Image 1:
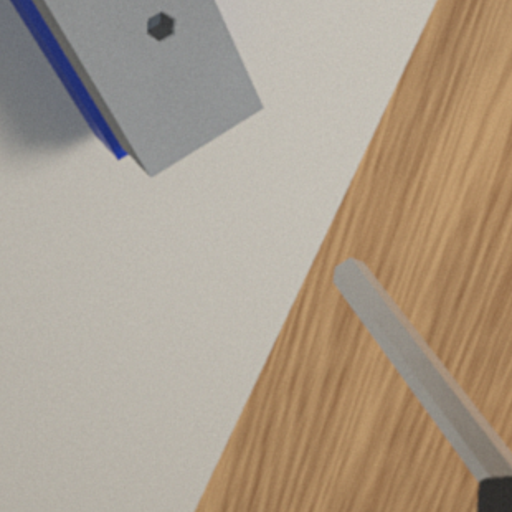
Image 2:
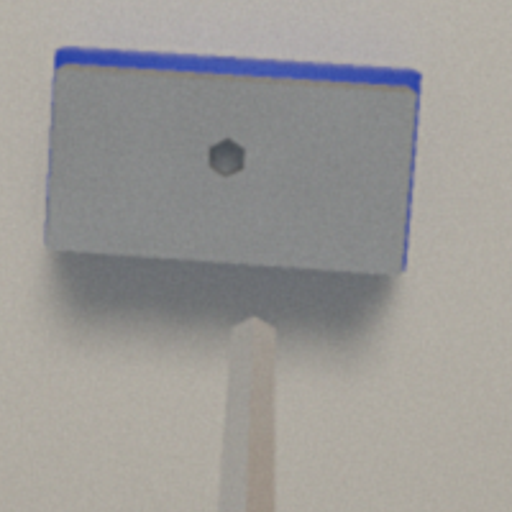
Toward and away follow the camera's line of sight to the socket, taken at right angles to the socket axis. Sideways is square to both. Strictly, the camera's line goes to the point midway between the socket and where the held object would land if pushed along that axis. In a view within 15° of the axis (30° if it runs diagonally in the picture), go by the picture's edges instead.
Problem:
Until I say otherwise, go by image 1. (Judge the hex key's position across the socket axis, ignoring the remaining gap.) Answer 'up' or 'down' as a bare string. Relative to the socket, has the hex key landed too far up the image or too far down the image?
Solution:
down
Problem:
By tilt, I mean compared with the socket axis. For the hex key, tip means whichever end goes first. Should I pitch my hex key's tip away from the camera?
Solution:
No.
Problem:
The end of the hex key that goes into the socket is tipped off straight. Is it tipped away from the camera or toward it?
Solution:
away
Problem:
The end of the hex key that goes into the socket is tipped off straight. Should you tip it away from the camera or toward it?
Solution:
toward
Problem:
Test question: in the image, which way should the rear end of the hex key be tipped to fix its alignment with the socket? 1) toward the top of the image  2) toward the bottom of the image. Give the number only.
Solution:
1
